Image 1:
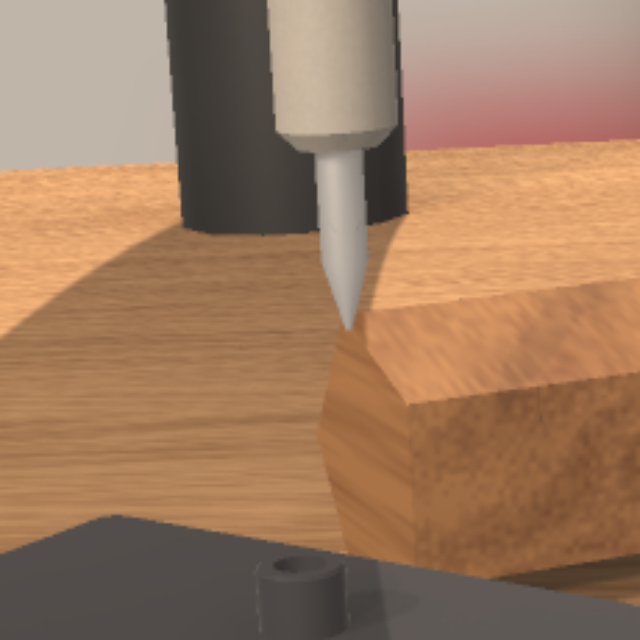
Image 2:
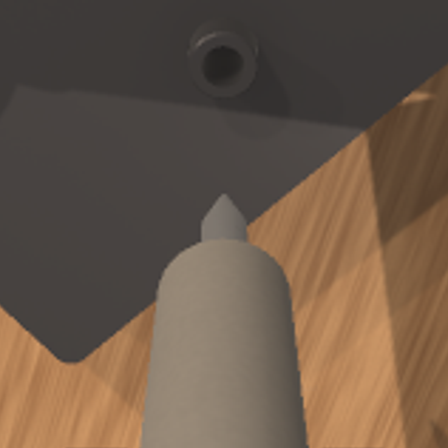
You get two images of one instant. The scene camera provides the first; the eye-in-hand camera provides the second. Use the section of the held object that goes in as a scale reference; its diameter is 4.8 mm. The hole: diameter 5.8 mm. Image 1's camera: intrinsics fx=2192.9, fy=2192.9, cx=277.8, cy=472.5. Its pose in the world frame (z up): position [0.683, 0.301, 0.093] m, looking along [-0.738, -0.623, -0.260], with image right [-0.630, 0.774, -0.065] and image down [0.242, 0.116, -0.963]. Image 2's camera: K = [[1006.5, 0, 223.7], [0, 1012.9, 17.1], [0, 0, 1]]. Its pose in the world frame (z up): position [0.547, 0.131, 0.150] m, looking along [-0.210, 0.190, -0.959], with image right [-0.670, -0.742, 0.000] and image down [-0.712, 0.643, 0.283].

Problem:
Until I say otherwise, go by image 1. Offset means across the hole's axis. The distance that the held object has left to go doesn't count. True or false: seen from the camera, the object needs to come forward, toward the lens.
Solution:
True

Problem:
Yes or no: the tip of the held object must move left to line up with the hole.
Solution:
yes

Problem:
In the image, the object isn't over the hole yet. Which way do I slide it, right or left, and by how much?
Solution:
Left, 6.6 mm

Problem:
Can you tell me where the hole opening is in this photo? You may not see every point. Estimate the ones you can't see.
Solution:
[300, 564]

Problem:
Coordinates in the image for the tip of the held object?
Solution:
[348, 328]

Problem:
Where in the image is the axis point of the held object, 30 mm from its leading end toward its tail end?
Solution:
[331, 31]

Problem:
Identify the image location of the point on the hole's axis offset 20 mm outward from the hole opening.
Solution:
[287, 378]

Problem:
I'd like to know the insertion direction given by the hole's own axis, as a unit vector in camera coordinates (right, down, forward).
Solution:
[0.07, 0.96, 0.26]

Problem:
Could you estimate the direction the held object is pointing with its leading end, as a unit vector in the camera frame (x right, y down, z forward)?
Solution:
[0.07, 0.96, 0.26]

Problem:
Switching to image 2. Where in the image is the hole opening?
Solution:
[223, 66]

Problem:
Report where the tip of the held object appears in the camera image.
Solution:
[224, 196]

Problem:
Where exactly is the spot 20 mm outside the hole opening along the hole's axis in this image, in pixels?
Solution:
[223, 125]

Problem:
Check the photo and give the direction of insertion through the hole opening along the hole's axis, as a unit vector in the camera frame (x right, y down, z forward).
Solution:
[0.00, -0.28, 0.96]

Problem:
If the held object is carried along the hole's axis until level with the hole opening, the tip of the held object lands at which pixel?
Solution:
[224, 114]

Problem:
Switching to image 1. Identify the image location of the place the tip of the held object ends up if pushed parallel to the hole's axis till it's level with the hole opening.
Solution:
[362, 556]
